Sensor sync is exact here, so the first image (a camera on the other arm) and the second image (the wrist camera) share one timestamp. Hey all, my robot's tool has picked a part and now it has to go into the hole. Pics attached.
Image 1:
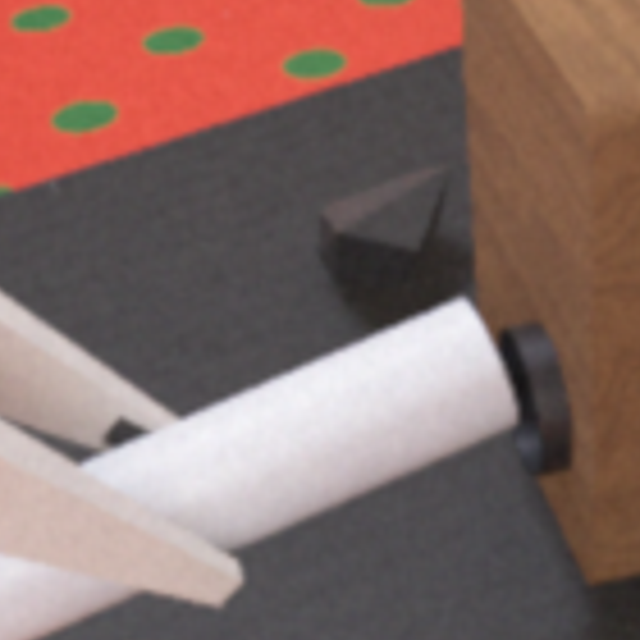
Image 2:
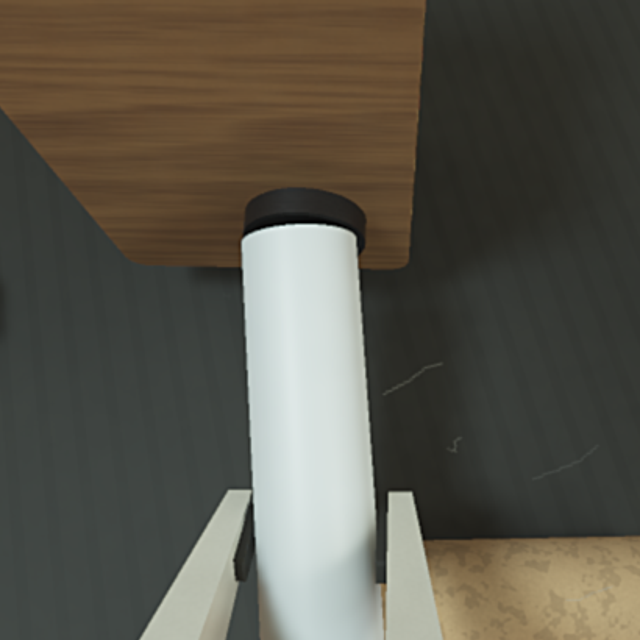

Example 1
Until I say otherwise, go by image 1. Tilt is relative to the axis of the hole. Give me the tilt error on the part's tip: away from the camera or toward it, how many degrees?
Toward the camera, 3°

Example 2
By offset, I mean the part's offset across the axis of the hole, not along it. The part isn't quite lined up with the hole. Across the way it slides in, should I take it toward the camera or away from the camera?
away

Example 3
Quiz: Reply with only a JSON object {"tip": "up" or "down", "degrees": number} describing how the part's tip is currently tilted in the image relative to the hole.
{"tip": "up", "degrees": 12}

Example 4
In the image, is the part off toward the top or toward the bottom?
Top
